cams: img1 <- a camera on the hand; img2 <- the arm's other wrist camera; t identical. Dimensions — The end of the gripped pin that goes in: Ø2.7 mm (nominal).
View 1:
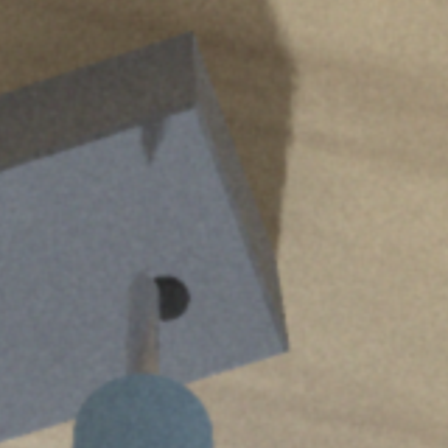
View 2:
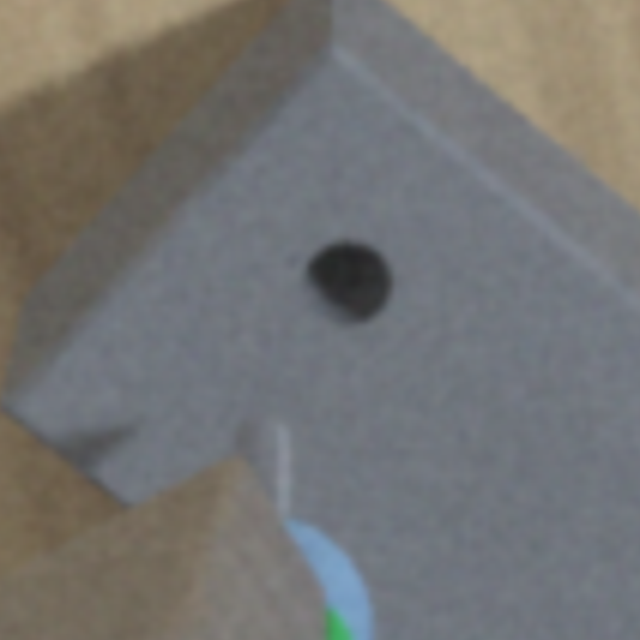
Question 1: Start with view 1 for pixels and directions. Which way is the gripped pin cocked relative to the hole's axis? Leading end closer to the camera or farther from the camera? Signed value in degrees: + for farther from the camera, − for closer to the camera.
0

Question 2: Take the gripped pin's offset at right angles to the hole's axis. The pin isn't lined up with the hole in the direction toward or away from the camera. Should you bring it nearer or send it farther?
Farther

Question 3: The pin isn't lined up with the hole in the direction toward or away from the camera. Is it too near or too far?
Too near
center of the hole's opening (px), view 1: (164, 298)
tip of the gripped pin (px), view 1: (142, 270)
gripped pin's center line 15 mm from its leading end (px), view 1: (142, 355)
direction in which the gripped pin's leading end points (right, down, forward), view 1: [0.00, -0.26, 0.97]
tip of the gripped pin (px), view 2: (262, 413)
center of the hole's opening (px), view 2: (347, 283)
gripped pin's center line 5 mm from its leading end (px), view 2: (261, 447)
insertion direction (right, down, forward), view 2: [0.01, -0.27, 0.96]
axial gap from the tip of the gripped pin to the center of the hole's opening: 6.6 mm
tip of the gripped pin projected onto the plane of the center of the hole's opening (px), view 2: (264, 370)
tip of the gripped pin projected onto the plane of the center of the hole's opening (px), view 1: (142, 237)
